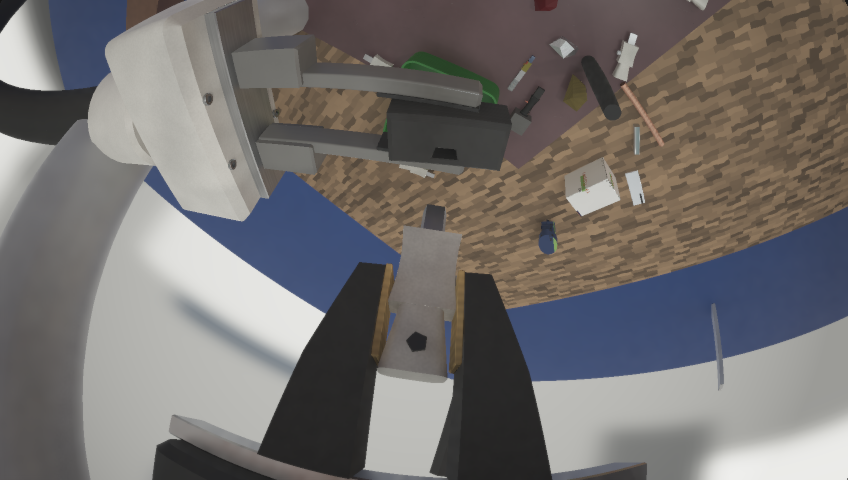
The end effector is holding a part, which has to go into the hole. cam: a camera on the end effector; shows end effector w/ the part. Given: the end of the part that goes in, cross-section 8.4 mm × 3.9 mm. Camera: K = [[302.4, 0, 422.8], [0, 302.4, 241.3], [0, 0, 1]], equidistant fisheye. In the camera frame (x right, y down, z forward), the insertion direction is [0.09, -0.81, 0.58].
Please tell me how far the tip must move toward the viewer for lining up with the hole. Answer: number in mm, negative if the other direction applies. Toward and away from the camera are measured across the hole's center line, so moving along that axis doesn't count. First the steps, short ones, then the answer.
Tip at (435, 208), hole at (444, 154)
Gap along the axis ≈ 15.6 mm
Pushed straight in, it lands at (438, 179)
Its miss has a component of 25.5 px away from the viewer
Scale that way ≈ 2.03 px/mm
Offset = 25.5 / 2.03 = 12.6 mm
Final answer: 12.6

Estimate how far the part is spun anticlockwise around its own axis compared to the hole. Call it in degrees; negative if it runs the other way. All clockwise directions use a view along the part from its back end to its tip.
-3

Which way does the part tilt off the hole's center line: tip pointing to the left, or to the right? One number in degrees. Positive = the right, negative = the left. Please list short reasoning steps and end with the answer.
Tip at (435, 208)
50 mm back along its center line: (415, 348)
If it were straight, that would be at (423, 349)
The difference has a component of 7.3 px to the left
At about 3.73 px/mm, that's 7.3 / 3.73 = 2.0 mm
Its back end leans asin(2.0 / 50) = 2° that way, so its tip points to the right
Final answer: 2

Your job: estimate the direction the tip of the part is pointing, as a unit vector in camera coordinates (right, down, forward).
[0.13, -0.80, 0.58]

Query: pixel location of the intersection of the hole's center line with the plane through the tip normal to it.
(443, 183)
